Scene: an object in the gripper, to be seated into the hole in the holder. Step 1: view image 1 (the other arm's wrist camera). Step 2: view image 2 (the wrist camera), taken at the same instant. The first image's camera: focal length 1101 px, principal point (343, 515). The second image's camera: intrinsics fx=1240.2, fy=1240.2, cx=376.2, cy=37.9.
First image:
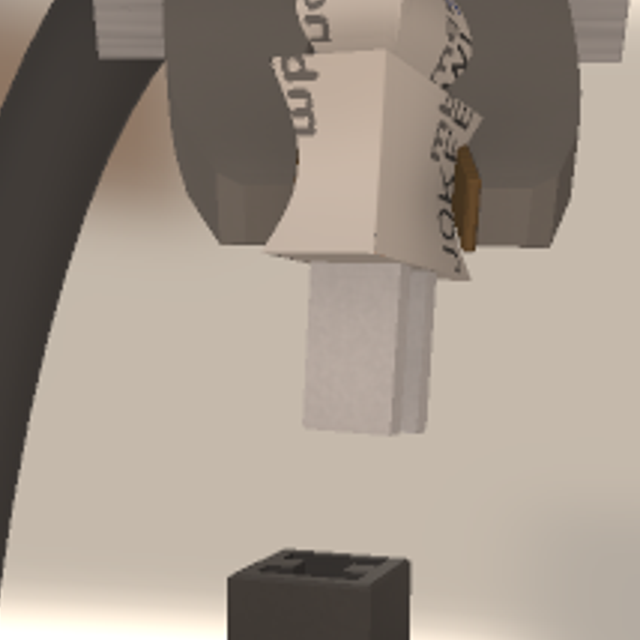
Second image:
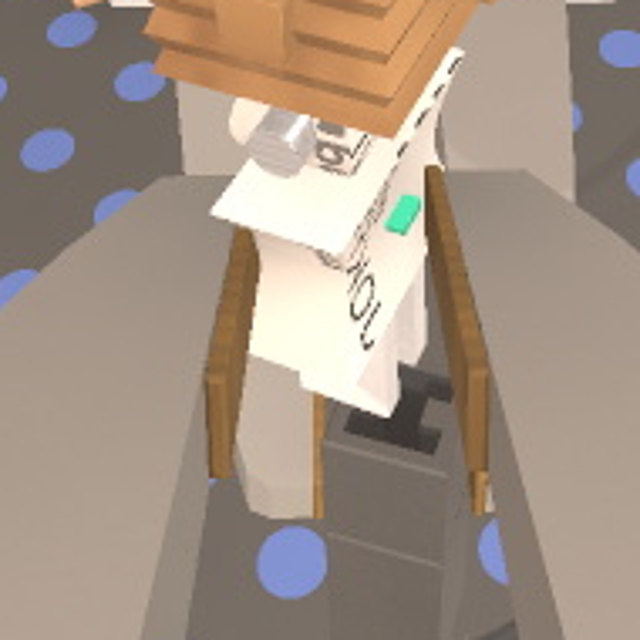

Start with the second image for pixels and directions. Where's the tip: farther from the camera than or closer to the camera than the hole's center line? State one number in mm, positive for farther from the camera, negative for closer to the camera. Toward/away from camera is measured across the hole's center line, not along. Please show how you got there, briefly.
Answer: The second image: tip at (364, 367), hole at (401, 405)
The first image: tip at (365, 430), hole at (323, 565)
Let g be the gap along the axis, d the offset away from the second image's camera, and s the offset to the right in the second image
s ≈ -3.9 mm
In the second image it looks 3.6 mm out along the axis: 0.59 g + 0.81 d + 0.02 s = 3.6
In the first image it looks 13.8 mm out along the axis: 0.98 g - 0.2 d + 0.01 s = 13.8
Solving: g = 13.1 mm, d = -5.0 mm
Final answer: -5.0

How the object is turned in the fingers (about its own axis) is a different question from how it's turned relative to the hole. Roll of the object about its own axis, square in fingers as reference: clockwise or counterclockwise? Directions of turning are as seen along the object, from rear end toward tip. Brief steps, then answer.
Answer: Across its tip, its midline runs from (324, 353) to (405, 382)
Square in the fingers, that would run from (320, 369) to (409, 365)
So it's rolled about 26° clockwise
Final answer: clockwise

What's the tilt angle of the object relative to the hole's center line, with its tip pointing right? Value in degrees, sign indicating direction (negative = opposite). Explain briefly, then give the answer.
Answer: Tip at (364, 367)
30 mm back along its center line: (347, 155)
If it were straight, that would be at (361, 149)
The difference has a component of 13.4 px left
At about 11.5 px/mm, that's 13.4 / 11.5 = 1.2 mm
Its rear end leans asin(1.2 / 30) = 2° that way, so its tip points right
Final answer: +2

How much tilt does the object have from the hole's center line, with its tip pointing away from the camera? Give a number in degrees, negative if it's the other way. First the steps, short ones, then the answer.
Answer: Tip at (364, 367)
30 mm back along its center line: (347, 155)
If it were straight, that would be at (361, 149)
The difference has a component of 5.6 px closer to the camera
At about 7.82 px/mm, that's 5.6 / 7.82 = 0.7 mm
Its rear end leans asin(0.7 / 30) = 1° that way, so its tip points farther from the camera
Final answer: +1

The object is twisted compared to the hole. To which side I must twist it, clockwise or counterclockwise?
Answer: Counterclockwise

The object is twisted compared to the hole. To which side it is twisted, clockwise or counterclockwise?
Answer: Clockwise

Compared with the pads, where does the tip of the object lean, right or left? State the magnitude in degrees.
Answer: right, 3°
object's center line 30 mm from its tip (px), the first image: (383, 126)
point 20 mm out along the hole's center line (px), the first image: (325, 363)
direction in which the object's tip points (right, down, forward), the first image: [-0.06, 0.99, 0.14]
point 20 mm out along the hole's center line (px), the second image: (403, 284)
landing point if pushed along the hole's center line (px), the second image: (366, 444)
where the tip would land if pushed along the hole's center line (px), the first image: (363, 556)

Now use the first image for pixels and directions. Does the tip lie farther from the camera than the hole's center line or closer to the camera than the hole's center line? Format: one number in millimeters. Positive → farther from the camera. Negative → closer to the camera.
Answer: +4.9

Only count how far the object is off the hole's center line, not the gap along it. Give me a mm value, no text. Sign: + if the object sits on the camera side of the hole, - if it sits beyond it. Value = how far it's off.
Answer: -4.9
